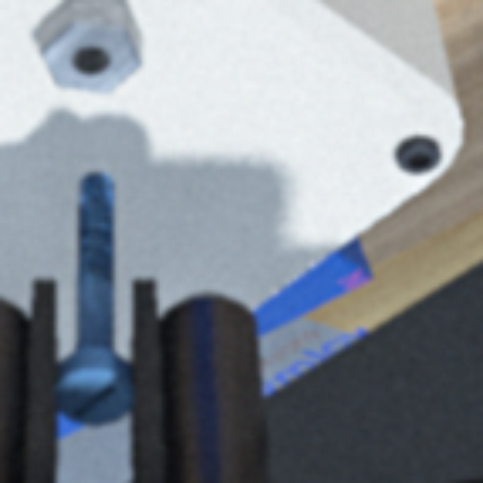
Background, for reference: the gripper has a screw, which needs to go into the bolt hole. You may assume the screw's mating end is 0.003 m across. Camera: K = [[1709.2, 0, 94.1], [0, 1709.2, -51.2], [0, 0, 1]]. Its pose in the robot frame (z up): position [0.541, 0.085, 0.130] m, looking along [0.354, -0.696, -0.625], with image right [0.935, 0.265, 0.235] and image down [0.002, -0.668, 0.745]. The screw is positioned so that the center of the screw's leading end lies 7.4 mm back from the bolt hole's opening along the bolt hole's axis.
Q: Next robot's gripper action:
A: Tilt the screw's rear end 6° away from the camera, pivoting on its tip. Shift the screw 1 mm left and 7 mm toward the camera. Then slide it straight in.
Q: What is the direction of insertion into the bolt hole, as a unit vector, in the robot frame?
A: [0.28, -0.14, -0.95]
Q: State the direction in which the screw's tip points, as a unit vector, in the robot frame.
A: [0.31, -0.23, -0.92]
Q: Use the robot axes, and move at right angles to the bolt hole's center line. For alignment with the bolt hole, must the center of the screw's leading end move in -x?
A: yes
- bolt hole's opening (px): [91, 61]
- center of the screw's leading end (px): [97, 184]
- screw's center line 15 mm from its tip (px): [95, 314]
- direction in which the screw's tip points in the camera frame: [0.01, -0.53, 0.85]
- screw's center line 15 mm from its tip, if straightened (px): [96, 329]
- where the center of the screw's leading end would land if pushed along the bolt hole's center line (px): [97, 121]
